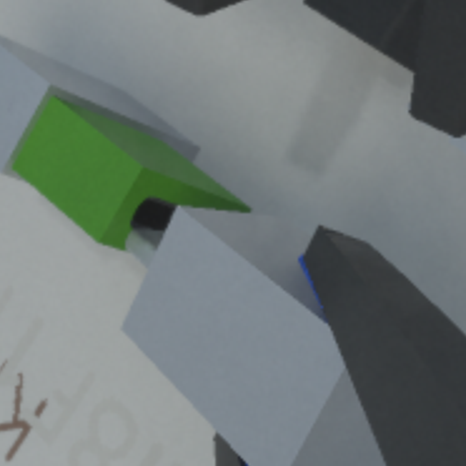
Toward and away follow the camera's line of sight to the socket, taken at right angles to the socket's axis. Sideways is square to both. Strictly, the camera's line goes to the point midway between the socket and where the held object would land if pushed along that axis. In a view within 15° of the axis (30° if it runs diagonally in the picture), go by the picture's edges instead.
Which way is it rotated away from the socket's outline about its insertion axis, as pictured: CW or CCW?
CCW

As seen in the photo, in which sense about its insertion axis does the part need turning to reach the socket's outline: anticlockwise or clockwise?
clockwise

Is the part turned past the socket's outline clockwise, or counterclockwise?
counterclockwise

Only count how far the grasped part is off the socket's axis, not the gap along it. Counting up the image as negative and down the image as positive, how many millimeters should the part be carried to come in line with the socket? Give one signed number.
-2.7 mm

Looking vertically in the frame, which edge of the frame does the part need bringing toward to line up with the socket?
The top edge

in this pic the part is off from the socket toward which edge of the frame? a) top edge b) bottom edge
b
